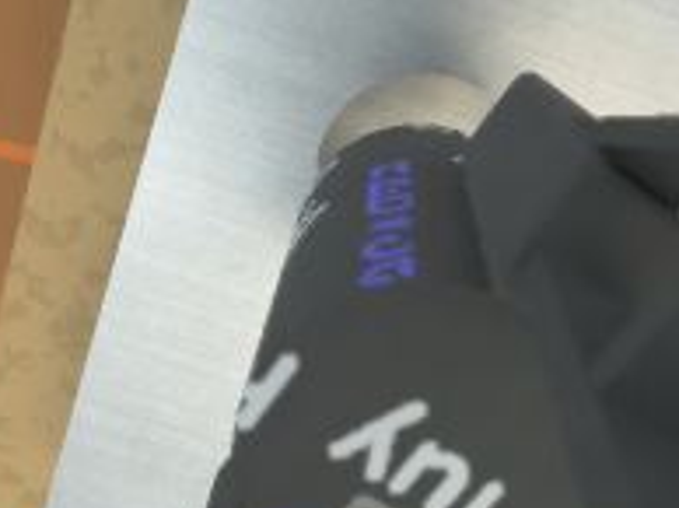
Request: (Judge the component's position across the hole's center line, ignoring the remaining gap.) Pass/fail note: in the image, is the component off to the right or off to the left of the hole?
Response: Off to the left

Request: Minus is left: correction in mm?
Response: 0.9 mm

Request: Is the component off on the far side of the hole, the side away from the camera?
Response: Yes

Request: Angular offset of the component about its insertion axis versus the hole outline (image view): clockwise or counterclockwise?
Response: clockwise

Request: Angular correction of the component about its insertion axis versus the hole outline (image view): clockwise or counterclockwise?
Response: counterclockwise

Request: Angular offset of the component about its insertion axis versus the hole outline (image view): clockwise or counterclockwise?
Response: clockwise
